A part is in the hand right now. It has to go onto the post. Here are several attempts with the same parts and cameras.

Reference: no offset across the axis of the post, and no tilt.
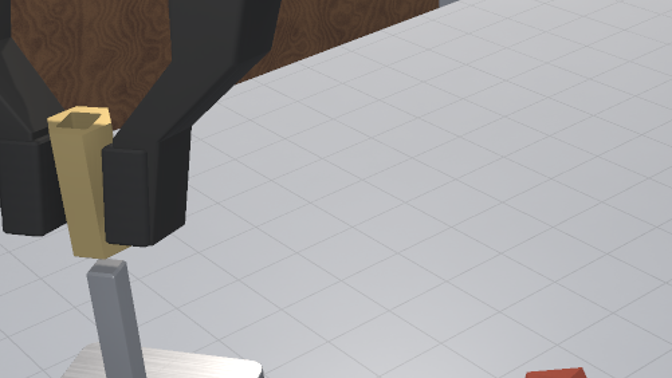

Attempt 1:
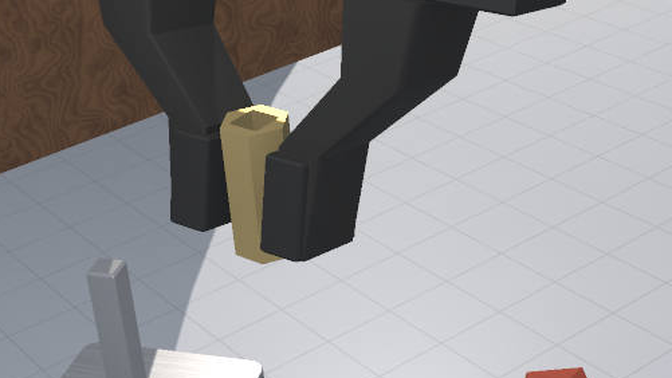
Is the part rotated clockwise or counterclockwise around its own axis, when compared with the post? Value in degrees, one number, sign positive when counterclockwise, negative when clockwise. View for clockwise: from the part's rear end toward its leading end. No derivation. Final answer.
-21

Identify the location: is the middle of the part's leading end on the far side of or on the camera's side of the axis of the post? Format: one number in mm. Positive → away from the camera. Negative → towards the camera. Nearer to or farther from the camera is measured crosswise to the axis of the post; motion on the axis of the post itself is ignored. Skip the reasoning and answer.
-11
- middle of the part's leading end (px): [268, 247]
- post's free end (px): [105, 265]

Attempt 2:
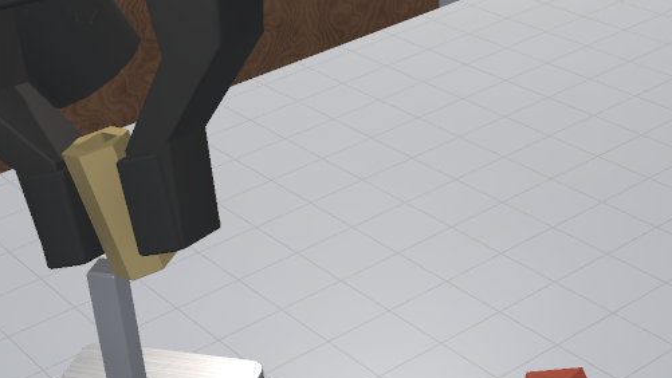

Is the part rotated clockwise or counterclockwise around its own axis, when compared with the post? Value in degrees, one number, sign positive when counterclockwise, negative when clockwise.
-32

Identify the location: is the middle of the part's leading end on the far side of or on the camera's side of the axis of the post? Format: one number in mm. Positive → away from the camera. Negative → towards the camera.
-5
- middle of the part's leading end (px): [146, 263]
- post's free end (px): [105, 265]

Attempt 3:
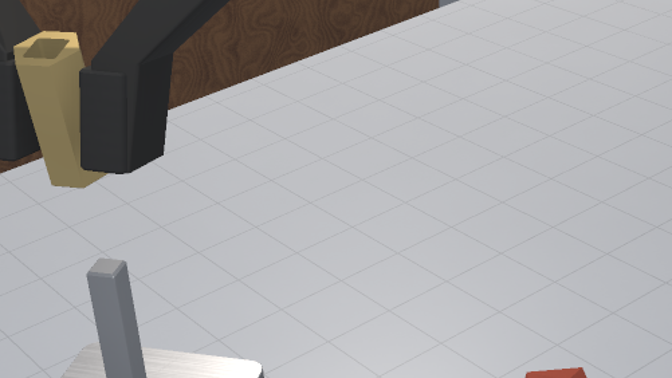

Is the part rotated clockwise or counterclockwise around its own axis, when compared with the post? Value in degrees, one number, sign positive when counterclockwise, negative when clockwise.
0

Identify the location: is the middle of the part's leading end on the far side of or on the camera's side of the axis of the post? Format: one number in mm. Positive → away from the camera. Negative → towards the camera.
1
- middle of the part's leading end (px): [80, 170]
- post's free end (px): [105, 265]

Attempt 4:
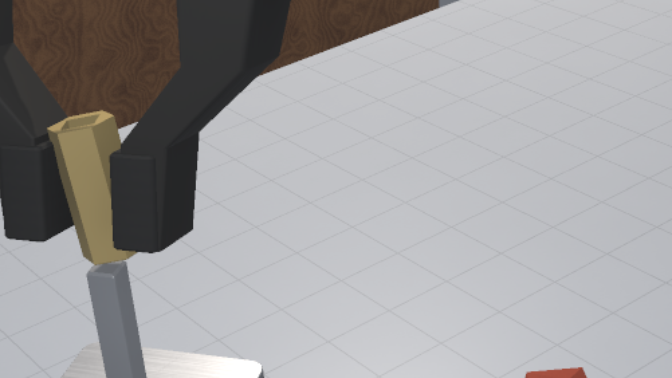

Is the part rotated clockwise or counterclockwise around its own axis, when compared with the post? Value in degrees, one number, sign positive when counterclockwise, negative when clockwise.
17

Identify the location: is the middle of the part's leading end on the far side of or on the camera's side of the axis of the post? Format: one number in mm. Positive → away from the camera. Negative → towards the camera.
-2
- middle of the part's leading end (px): [116, 251]
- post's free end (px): [105, 265]

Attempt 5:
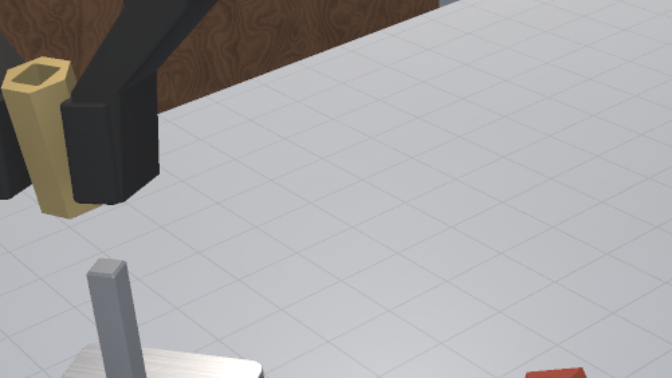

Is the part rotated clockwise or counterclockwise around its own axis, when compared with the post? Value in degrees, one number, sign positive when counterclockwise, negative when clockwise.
-13

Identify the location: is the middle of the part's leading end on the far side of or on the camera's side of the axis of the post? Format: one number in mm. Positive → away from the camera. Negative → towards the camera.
-7
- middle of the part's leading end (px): [74, 200]
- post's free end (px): [105, 265]

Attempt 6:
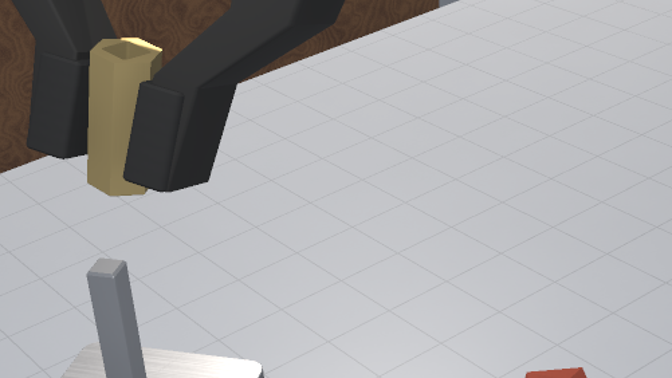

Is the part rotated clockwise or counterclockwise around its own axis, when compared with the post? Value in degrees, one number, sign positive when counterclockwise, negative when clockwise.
-25

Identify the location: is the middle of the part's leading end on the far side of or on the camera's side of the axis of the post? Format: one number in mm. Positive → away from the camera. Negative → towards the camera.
-2
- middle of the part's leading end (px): [121, 182]
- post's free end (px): [105, 265]
